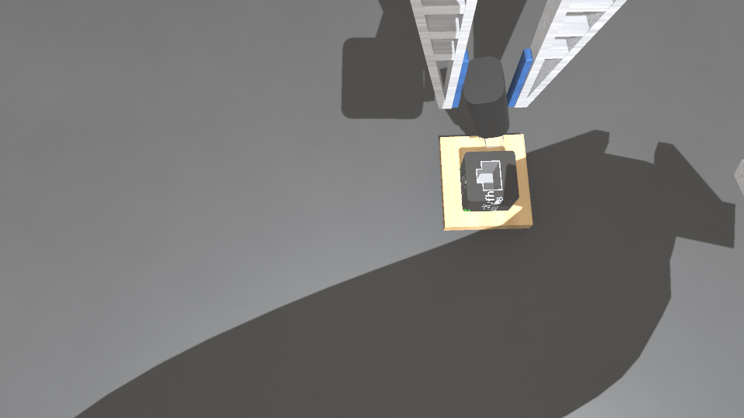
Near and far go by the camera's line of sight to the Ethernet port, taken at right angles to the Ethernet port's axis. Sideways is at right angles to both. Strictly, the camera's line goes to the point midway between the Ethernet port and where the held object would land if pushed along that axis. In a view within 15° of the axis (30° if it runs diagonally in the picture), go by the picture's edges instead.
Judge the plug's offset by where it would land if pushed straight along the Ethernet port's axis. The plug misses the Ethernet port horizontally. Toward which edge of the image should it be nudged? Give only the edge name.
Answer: right
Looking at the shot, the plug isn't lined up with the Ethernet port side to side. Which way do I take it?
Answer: Right
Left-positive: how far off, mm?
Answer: 6.5 mm
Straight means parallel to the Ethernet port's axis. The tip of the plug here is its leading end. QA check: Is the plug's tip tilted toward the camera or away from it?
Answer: The tip is tilted 9° away from the camera.
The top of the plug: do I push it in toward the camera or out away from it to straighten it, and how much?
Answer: Out away from the camera, 9 degrees
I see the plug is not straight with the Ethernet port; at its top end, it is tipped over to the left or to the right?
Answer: It is tipped to the left.
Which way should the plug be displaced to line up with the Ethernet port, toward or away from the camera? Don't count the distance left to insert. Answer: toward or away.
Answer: toward
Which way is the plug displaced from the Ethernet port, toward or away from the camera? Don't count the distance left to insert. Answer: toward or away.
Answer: away
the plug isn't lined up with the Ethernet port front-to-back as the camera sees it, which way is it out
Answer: back, away from the camera
